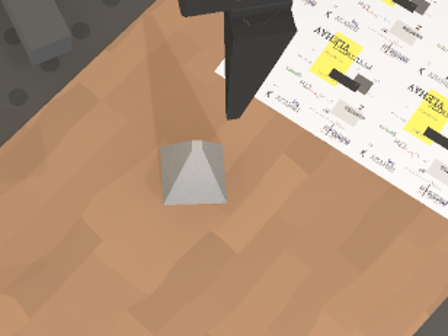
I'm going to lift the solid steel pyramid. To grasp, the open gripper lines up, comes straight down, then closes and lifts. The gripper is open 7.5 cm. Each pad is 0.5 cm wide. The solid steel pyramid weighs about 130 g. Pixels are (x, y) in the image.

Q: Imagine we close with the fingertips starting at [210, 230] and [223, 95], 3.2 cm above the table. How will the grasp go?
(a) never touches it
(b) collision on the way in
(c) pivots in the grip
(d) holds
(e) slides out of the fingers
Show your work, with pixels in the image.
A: Way in: clear.
Between the pads: nothing. They close 0.3 cm to the side of it.
Answer: a
